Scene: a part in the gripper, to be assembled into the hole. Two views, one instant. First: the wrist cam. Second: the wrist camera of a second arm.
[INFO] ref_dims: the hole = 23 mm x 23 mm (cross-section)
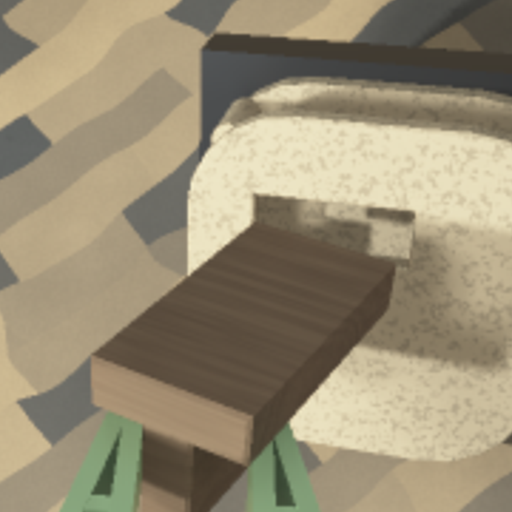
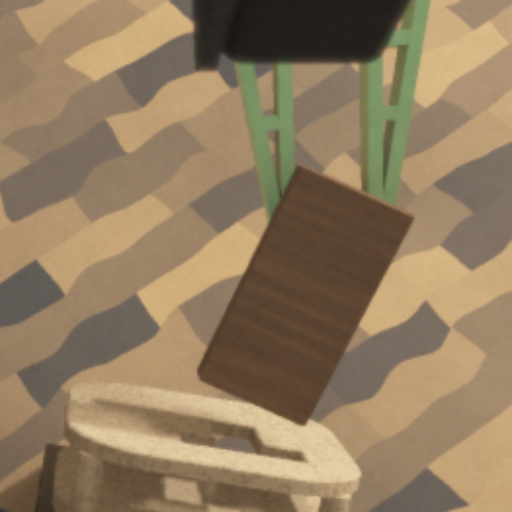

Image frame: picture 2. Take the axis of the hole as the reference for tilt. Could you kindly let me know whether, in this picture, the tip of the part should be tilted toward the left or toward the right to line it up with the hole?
The tip should be tilted toward the right.
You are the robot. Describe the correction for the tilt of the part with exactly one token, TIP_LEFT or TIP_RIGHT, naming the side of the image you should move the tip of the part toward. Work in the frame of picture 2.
TIP_RIGHT
